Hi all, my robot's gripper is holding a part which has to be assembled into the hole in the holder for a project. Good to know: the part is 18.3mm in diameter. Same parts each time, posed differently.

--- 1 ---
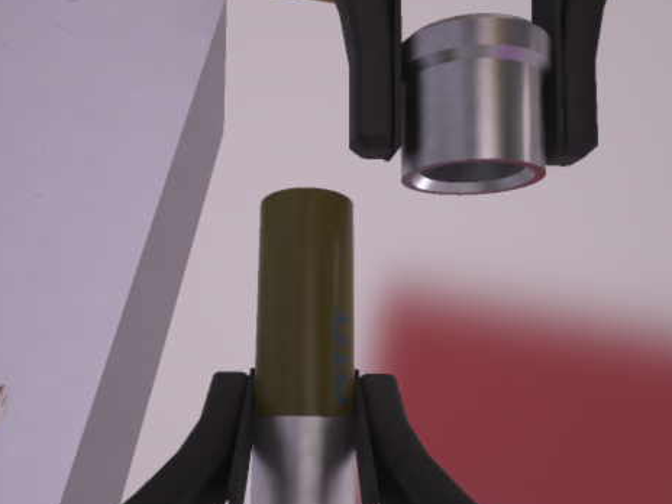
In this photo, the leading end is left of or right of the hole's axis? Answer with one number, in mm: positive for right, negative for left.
-31
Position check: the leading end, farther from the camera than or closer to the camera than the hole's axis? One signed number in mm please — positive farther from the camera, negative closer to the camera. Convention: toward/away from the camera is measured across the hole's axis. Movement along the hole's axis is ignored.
3

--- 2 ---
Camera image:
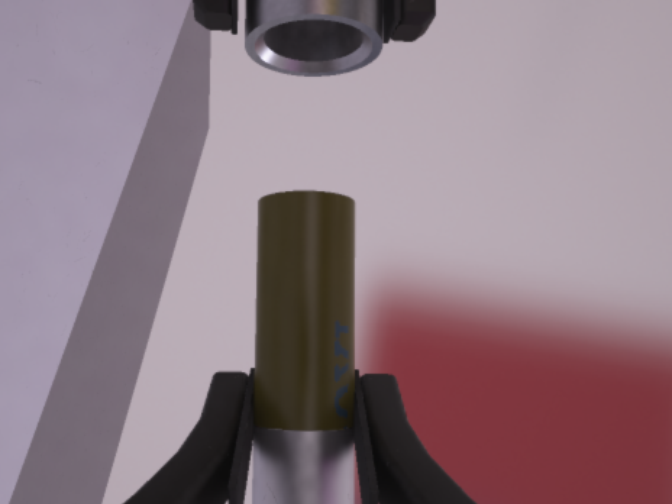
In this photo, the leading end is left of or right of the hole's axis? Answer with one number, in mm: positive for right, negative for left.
-1
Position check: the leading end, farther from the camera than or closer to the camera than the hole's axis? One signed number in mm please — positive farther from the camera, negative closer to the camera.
2

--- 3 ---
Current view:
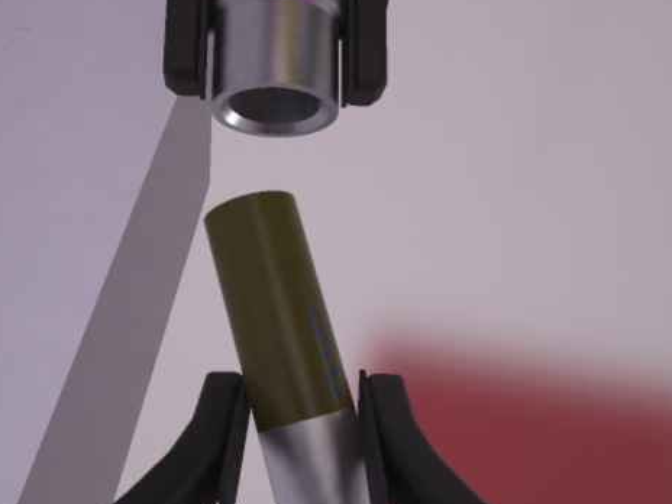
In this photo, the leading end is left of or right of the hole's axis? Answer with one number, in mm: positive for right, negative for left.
-5
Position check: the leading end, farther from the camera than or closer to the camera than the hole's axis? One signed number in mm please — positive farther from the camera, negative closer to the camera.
-3

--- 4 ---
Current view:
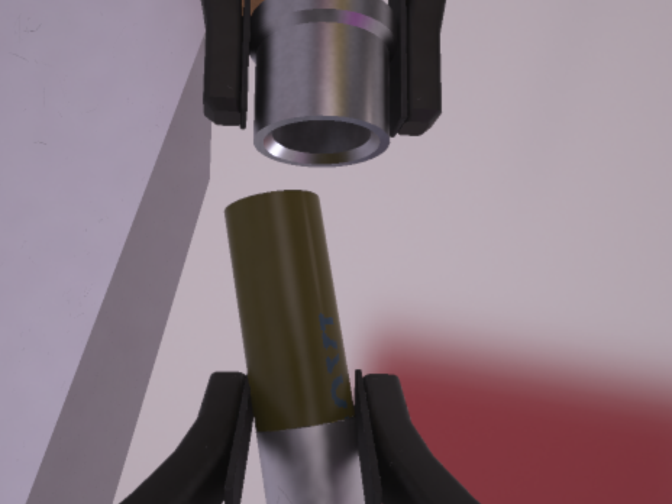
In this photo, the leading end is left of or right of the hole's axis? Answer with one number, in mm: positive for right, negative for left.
-9
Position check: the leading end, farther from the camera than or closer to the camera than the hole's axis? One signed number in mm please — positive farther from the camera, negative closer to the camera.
1

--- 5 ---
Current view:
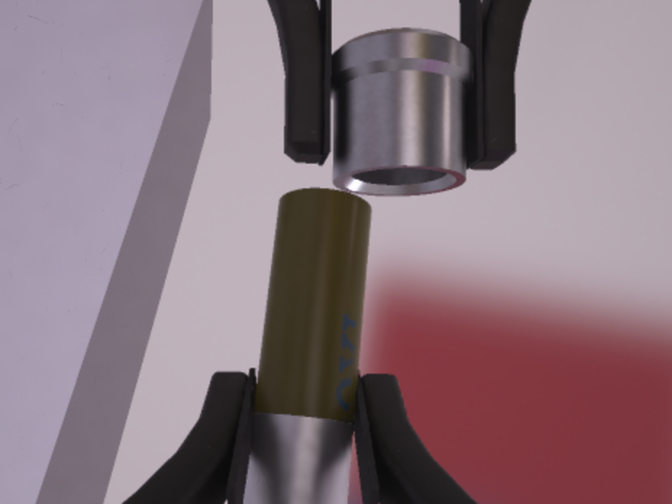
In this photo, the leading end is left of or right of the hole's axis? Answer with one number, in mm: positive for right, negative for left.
-14
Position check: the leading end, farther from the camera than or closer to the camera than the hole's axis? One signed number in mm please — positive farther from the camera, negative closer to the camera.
-3

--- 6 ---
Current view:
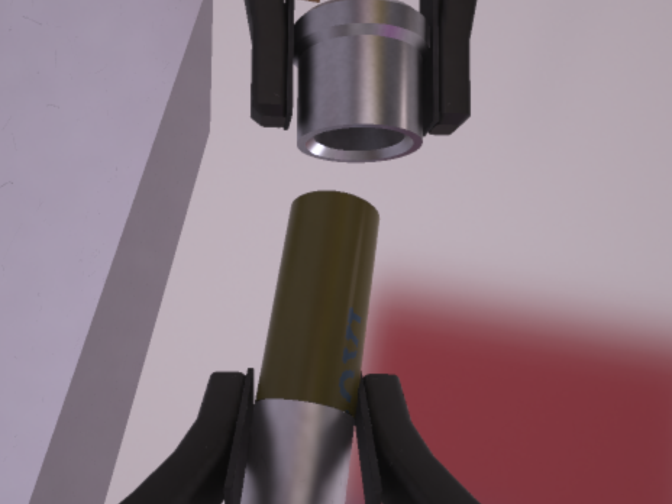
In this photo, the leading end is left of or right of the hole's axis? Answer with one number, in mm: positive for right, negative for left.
-5
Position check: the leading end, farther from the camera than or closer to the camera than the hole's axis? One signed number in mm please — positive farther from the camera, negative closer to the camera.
-2
